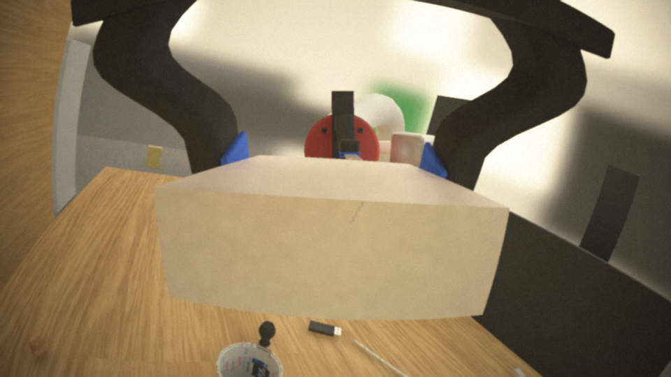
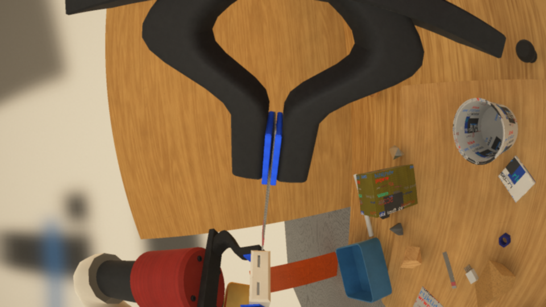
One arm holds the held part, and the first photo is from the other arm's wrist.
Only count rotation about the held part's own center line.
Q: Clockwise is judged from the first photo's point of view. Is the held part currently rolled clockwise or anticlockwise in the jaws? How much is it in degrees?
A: Clockwise, 4°

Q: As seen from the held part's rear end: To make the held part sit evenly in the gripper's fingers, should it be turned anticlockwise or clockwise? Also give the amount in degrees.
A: Clockwise, 4°

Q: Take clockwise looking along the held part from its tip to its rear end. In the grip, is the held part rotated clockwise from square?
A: Yes
